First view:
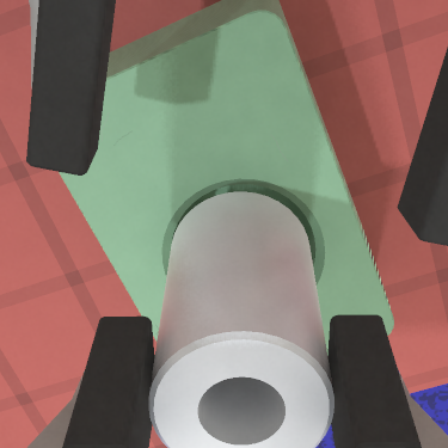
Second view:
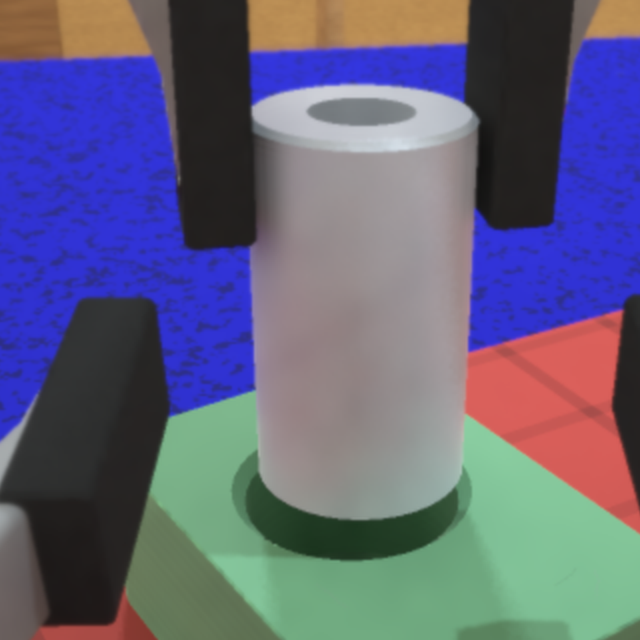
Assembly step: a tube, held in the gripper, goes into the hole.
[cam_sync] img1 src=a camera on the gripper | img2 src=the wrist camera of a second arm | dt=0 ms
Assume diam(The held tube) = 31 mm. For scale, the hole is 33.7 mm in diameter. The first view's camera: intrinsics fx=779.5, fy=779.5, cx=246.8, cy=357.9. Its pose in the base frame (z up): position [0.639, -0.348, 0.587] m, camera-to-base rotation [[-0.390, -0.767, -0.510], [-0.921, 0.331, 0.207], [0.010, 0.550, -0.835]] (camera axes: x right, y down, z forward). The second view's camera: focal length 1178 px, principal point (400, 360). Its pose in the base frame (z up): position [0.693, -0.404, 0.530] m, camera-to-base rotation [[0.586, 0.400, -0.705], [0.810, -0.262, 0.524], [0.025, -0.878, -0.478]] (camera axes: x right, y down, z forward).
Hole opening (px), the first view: (243, 257)
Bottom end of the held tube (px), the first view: (240, 256)
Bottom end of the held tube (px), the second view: (360, 462)
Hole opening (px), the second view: (352, 485)
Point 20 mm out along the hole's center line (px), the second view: (353, 374)
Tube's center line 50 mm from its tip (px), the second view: (361, 141)
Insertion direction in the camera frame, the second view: [-0.03, 0.88, 0.48]
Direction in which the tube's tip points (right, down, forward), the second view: [-0.02, 0.90, 0.45]
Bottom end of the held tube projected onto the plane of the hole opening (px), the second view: (360, 496)
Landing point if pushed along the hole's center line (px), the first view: (240, 244)

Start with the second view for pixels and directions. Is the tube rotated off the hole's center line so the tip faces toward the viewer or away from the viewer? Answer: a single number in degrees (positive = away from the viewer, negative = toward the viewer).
-2

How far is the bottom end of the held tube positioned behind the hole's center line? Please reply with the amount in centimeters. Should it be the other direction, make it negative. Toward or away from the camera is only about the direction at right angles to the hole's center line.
-0.29

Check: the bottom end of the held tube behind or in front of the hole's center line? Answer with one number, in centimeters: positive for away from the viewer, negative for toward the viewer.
-0.29

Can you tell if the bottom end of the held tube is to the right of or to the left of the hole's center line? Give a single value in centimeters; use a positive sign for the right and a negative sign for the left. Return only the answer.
0.13

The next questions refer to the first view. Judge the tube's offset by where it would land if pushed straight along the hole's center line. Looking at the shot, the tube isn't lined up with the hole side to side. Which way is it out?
Left

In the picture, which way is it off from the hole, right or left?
left
